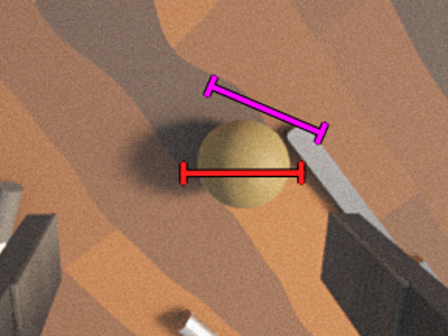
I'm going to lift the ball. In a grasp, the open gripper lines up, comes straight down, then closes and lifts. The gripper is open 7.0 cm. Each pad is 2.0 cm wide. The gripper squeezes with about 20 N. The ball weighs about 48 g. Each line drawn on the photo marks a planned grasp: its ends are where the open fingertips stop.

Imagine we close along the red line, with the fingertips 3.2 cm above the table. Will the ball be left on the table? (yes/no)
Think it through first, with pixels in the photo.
Open fingertips: (183, 173) and (301, 172)
Way in: clear.
The fingers overlap it by 2.2 cm from their tips.
Width at the pads: 5.1 cm
Once gripped, the pads press on it about 10° from head-on.
Weight: about 48 g
Center of mass: (242, 163), 0.4 cm horizontally from the middle of where it's gripped
The pads can hold that.
Answer: no
